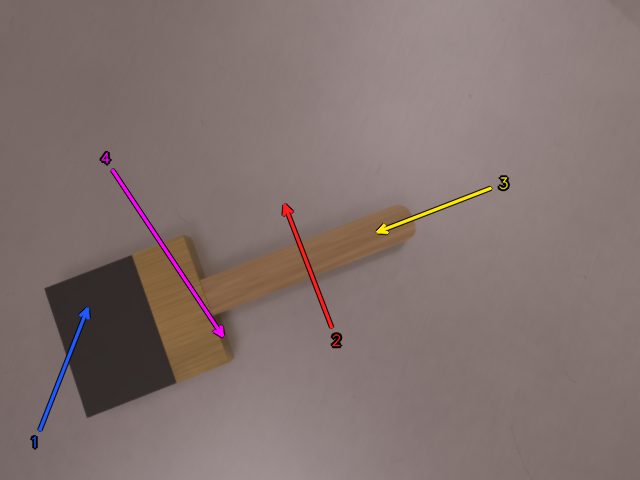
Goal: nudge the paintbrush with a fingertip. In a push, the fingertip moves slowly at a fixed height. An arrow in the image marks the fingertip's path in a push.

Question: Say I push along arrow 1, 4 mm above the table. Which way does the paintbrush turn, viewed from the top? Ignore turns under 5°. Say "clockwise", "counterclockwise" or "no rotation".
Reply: clockwise
